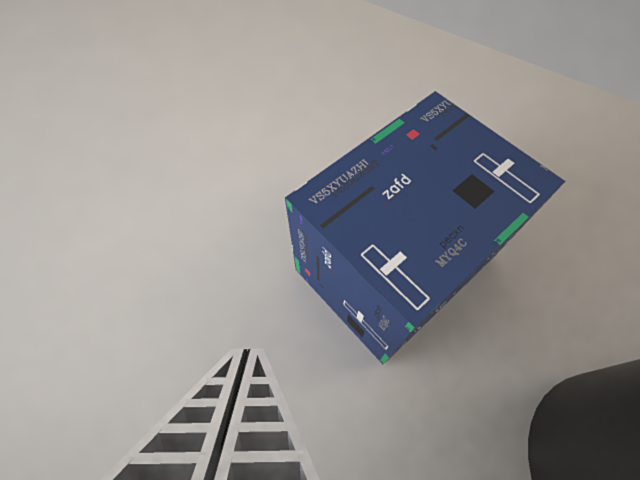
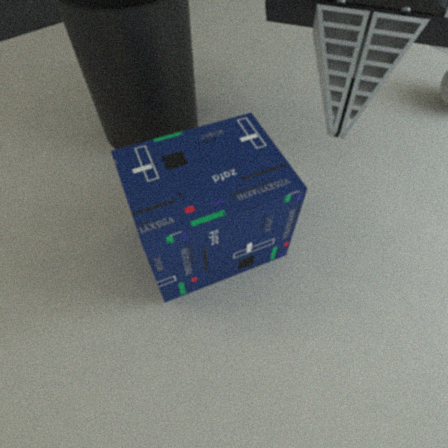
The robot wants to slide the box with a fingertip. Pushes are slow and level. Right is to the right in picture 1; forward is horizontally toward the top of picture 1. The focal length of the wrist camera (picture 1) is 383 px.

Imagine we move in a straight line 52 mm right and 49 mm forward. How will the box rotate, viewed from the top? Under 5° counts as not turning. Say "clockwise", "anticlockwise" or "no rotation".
no rotation

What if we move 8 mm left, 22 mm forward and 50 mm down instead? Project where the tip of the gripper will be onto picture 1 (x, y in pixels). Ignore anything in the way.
(254, 332)

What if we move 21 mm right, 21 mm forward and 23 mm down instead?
(316, 317)

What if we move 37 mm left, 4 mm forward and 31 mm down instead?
(167, 367)

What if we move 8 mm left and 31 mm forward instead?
(234, 270)

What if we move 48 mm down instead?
(268, 382)
